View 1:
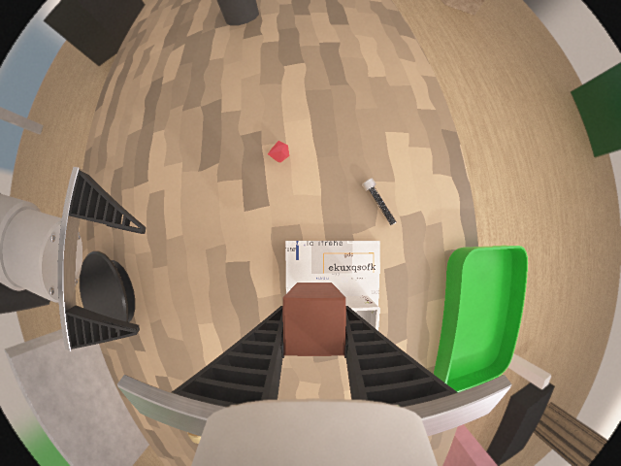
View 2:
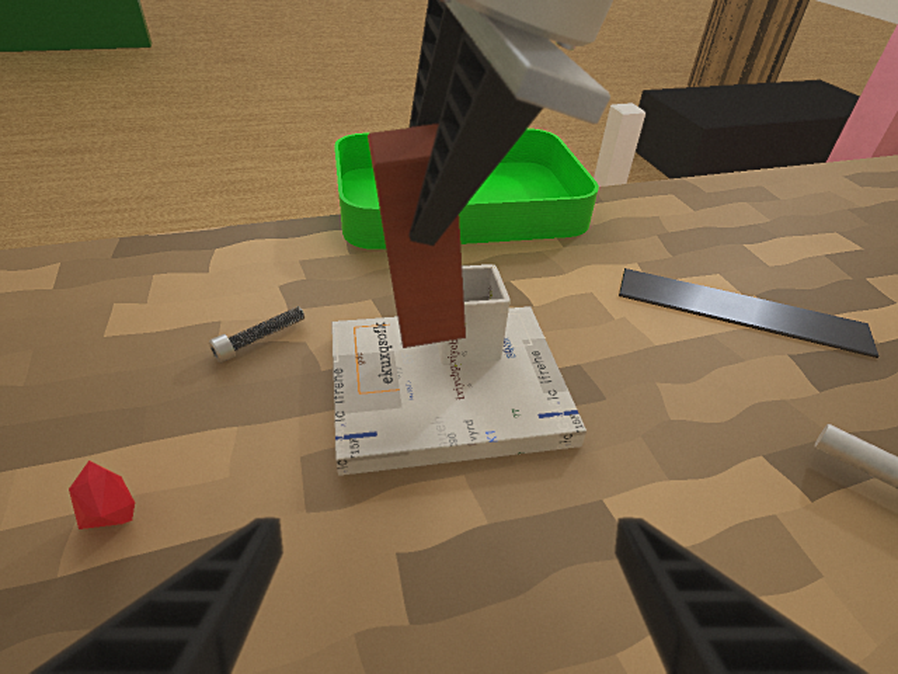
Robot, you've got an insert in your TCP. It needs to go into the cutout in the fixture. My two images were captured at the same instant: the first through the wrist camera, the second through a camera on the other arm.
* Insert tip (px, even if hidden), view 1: [314, 299]
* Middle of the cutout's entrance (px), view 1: [360, 325]
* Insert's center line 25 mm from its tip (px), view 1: [314, 305]
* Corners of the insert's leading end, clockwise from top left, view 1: [298, 283], [330, 283], [330, 314], [298, 314]
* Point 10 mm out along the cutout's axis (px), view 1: [363, 330]
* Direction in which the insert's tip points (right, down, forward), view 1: [0.00, 0.12, 0.99]
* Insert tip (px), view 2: [430, 324]
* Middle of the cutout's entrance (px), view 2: [471, 283]
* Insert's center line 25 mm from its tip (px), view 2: [424, 271]
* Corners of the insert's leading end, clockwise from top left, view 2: [398, 311], [452, 302], [463, 338], [405, 348]
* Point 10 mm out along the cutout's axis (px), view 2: [473, 265]
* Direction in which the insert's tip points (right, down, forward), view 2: [0.06, 0.73, 0.68]
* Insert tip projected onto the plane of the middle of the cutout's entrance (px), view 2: [429, 340]
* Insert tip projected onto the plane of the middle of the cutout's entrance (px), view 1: [314, 296]
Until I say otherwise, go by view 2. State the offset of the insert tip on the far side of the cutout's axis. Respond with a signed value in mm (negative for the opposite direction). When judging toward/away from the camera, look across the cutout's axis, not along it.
-40.0
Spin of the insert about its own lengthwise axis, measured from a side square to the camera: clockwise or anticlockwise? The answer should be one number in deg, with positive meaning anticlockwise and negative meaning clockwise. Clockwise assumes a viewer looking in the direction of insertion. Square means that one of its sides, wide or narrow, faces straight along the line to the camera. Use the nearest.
4
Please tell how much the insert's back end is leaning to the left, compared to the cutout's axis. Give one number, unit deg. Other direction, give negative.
6
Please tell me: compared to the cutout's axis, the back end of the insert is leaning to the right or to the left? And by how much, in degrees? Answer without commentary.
6 degrees left
